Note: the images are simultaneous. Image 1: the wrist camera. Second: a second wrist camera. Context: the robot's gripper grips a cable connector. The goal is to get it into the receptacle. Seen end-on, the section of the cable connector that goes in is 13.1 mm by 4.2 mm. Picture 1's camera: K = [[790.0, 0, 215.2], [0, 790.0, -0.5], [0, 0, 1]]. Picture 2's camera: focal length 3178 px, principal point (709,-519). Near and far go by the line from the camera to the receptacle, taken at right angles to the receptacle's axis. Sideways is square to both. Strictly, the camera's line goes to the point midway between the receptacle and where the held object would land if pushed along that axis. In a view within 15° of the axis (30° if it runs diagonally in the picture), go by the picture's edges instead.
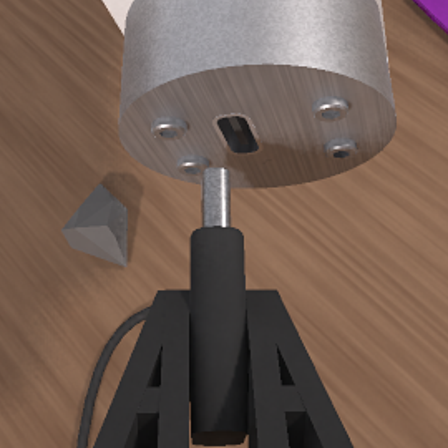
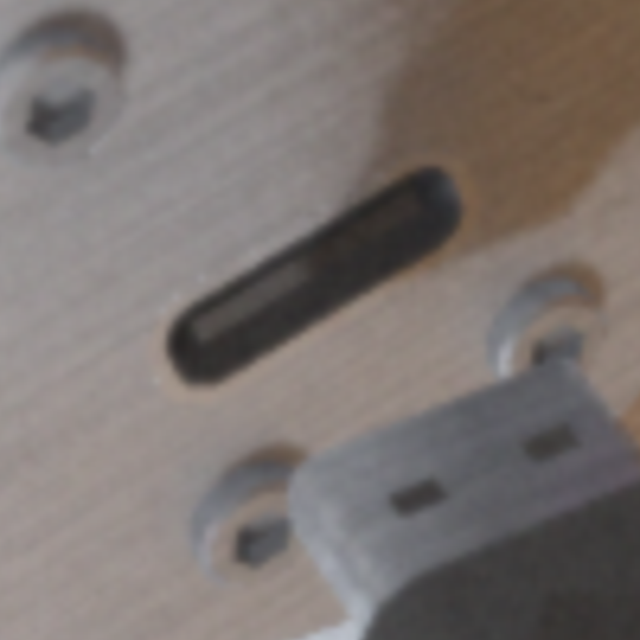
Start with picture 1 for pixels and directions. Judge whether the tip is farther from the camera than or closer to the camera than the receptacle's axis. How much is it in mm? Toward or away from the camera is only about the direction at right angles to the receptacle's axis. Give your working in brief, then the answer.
Picture 1: tip at (215,184), receptacle at (238,135)
Picture 2: tip at (435,442), receptacle at (316,276)
Let g be the gap along the axis, d the offset away from picture 1's camera, and s the offset to the right in picture 1
s ≈ -3.8 mm
In picture 1 it looks 7.4 mm out along the axis: 0.9 g + 0.43 d + 0.01 s = 7.4
In picture 2 it looks -0.1 mm across the axis (right is positive): 0.93 d + 0.37 s = -0.1
Solving: g = 7.6 mm, d = 1.4 mm
=> Farther, 1.4 mm
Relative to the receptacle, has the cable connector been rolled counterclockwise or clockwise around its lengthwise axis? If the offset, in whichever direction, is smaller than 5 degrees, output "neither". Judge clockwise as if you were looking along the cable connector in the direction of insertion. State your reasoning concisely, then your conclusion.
Across its tip, its midline runs from (201,184) to (228,184)
Matched to the receptacle, that would run from (202,185) to (228,182)
So it's rolled about 15° clockwise
=> Clockwise
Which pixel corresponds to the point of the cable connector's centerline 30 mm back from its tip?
(217,396)
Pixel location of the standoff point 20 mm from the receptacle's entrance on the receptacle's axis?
(242,260)
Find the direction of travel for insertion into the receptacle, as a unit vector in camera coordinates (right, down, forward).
[-0.01, -0.81, 0.58]
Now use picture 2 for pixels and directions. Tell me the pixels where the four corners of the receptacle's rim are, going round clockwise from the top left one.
(152,326), (442,150), (472,228), (188,403)
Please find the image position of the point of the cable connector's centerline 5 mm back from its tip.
(492,519)
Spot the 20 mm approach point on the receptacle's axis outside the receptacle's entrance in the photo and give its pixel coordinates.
(543,583)
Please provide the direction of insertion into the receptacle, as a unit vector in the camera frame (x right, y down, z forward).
[-0.51, -0.37, 0.78]
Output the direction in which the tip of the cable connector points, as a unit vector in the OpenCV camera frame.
[-0.51, -0.37, 0.78]
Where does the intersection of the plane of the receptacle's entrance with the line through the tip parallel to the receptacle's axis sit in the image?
(356,334)
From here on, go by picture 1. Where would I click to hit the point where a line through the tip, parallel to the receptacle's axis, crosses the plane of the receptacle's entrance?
(214,139)
